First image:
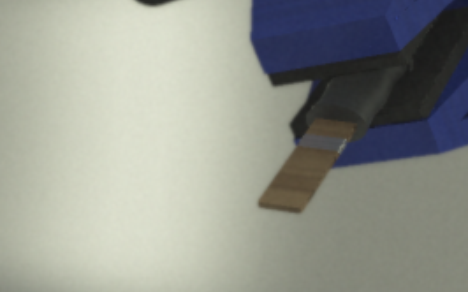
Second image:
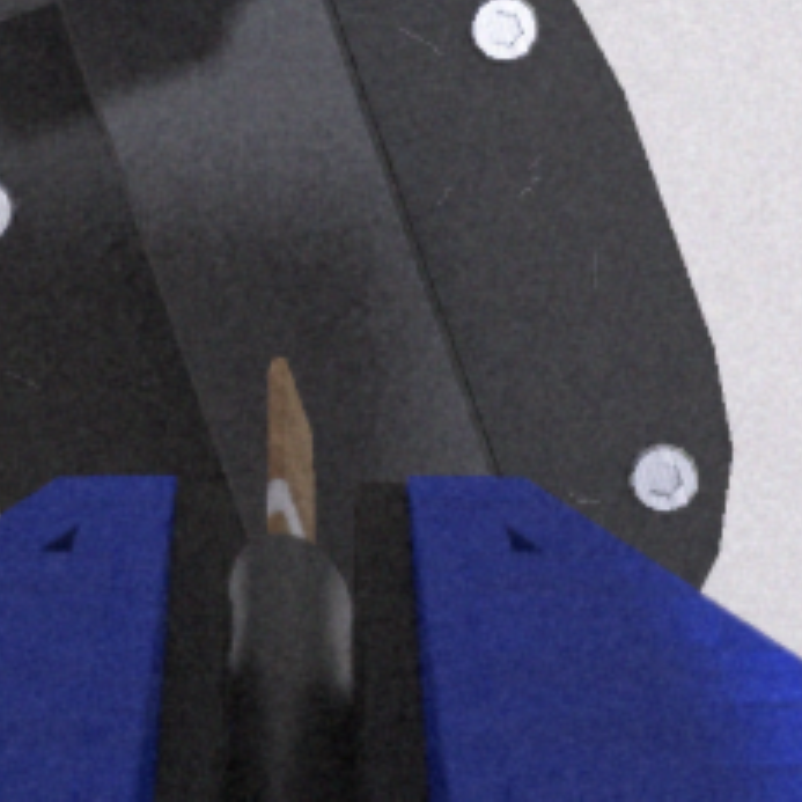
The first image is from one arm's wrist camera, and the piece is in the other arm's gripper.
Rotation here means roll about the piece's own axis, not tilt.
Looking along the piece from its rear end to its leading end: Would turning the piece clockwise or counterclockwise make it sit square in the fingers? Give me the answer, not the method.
clockwise

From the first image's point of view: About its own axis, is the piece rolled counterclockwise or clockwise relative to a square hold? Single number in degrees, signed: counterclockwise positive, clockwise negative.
-16.7
